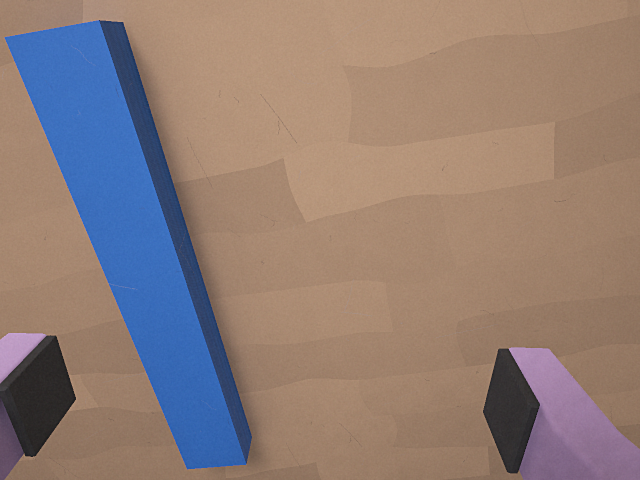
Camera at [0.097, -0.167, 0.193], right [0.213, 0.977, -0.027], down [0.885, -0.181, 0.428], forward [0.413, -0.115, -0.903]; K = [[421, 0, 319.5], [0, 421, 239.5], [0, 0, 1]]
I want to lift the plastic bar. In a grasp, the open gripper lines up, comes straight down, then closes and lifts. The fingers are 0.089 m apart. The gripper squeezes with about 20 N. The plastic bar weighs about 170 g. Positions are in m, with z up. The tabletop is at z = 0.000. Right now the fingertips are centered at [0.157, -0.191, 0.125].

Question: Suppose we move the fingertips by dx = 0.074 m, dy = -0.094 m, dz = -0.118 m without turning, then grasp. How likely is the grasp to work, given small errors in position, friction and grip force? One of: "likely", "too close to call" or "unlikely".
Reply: likely

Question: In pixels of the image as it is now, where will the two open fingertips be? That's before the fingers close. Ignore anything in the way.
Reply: [95, 345] and [252, 350]

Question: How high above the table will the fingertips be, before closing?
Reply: 0.007 m

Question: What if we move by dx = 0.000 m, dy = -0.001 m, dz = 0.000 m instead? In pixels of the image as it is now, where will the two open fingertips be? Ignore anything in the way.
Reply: [61, 370] and [483, 382]

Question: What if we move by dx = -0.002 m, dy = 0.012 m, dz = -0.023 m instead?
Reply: [158, 293] and [508, 303]
